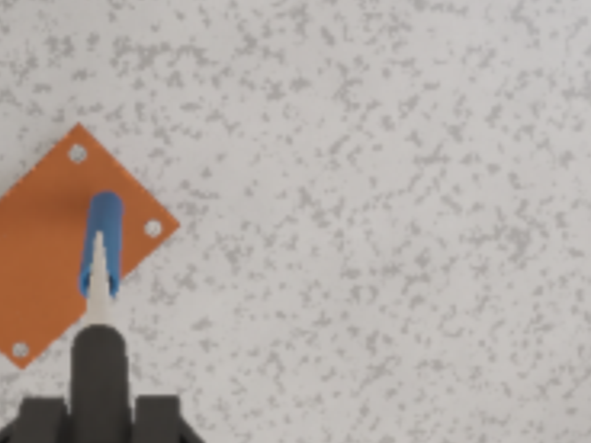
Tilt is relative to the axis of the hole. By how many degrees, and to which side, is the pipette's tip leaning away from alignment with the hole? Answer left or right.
2 degrees, left

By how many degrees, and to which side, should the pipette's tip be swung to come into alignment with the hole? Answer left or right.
2 degrees, right

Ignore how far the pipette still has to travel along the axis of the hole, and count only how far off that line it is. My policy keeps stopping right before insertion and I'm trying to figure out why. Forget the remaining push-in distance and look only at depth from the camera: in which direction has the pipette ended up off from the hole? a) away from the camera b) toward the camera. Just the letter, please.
b

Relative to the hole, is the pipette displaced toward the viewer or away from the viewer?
Toward the viewer
